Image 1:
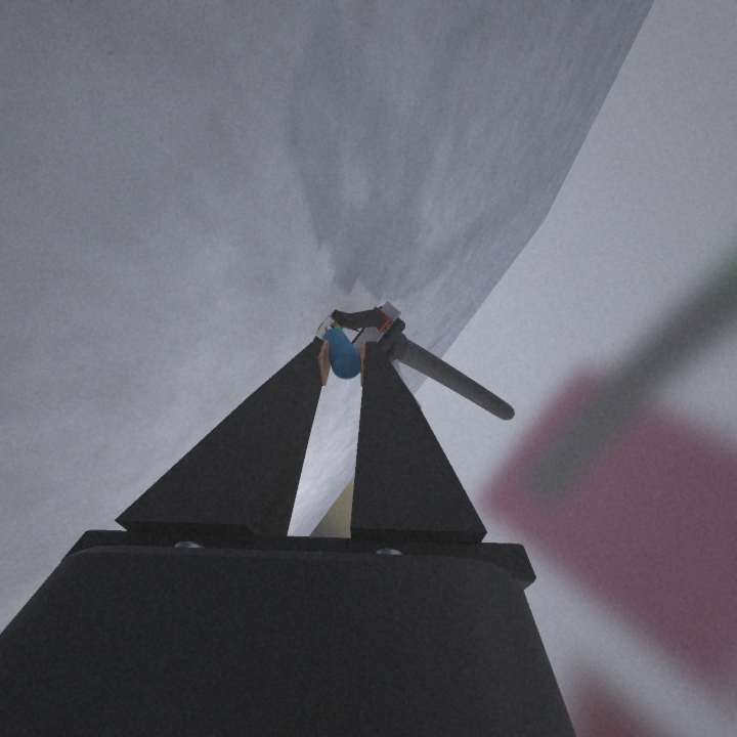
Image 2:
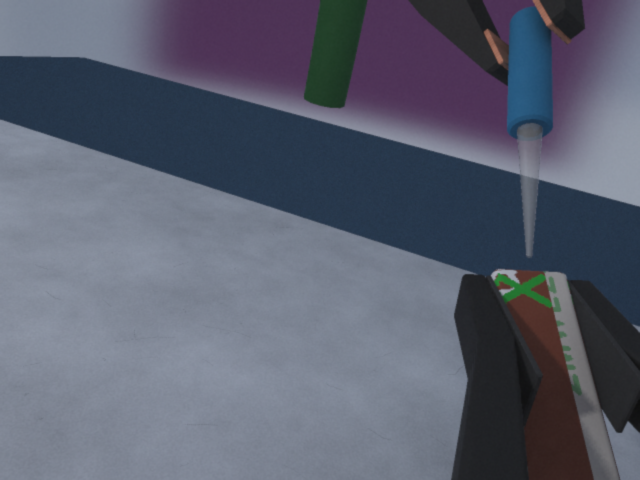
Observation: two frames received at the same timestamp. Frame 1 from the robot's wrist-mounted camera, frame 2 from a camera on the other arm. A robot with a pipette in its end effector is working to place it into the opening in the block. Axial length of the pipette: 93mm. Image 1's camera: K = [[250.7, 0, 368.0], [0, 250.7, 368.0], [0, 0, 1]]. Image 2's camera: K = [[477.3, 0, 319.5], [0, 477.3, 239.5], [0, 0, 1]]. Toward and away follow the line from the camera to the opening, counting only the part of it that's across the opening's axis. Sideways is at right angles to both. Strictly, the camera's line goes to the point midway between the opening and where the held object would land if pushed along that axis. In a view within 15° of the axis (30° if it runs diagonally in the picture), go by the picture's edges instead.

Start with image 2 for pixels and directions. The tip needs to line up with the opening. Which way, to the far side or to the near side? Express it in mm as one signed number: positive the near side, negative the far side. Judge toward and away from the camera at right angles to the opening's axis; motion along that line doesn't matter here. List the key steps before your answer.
Image 2: tip at (529, 256), opening at (524, 285)
Image 1: tip at (327, 324), opening at (330, 330)
Let g be the gap along the axis, d the offset away from image 2's camera, and s the offset to the right in image 2
s ≈ 2.8 mm
In image 2 it looks 8.1 mm out along the axis: 0.89 g - 0.45 d + 0.01 s = 8.1
In image 1 it looks -3.6 mm across the axis (right is positive): -0.88 d + 0.47 s = -3.6
Solving: g = 11.9 mm, d = 5.6 mm
Answer: 5.6
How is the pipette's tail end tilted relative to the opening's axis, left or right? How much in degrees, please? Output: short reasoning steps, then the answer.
Tip at (529, 256)
50 mm back along its center line: (529, 116)
If it were straight, that would be at (502, 135)
The difference has a component of 30.3 px right
At about 3.23 px/mm, that's 30.3 / 3.23 = 9.4 mm
Its tail end leans asin(9.4 / 50) = 11° that way, so its tip points left
Answer: 11° right
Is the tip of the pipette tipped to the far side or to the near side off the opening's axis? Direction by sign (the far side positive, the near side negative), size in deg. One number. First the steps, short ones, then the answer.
Tip at (529, 256)
50 mm back along its center line: (529, 116)
If it were straight, that would be at (502, 135)
The difference has a component of 13.1 px to the near side
At about 2.08 px/mm, that's 13.1 / 2.08 = 6.3 mm
Its tail end leans asin(6.3 / 50) = 7° that way, so its tip points to the far side
Answer: 7
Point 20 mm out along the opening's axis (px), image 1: (326, 334)
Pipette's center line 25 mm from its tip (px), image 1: (331, 331)
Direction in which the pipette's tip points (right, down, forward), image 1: [-0.24, -0.35, 0.91]
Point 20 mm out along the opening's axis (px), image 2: (511, 225)
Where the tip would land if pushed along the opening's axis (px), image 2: (537, 293)
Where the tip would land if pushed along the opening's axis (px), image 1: (329, 322)
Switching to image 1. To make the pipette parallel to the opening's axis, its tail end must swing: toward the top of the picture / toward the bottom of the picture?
Up
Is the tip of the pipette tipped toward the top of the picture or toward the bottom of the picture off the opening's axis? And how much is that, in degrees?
2° up
